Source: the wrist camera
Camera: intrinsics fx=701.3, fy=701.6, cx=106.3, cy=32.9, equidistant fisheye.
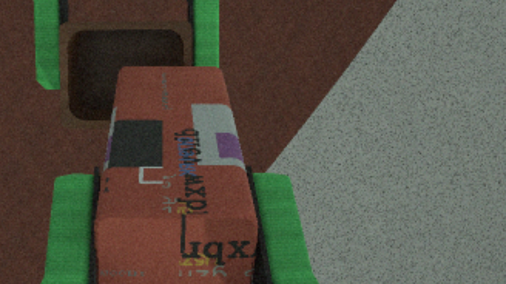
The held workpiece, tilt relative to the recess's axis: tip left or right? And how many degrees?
Right, 1°

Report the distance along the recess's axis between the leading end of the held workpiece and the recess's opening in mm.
Hard to tell from nearly end-on: about 0 to 12 mm. A side view would settle it.
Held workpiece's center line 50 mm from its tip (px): (175,262)

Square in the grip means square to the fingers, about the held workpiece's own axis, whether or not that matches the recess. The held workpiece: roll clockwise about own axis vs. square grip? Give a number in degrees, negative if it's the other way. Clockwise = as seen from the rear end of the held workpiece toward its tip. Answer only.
-1

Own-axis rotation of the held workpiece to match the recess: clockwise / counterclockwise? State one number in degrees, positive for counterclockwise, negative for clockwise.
1
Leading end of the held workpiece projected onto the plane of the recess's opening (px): (169,99)
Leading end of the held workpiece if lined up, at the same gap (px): (125,76)
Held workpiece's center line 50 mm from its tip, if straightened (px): (181,151)
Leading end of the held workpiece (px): (170,101)

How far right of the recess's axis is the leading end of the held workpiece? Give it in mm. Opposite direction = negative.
8.3

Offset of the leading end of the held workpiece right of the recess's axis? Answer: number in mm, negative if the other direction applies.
8.3
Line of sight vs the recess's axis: 5°

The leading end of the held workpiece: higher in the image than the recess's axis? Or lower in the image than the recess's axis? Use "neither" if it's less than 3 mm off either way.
Lower
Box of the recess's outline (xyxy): [67, 28, 184, 120]
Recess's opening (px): (125,75)

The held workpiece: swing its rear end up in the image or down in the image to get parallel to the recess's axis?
Up

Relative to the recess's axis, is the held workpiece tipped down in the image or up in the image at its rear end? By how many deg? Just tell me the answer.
Down, 16°
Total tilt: 16°
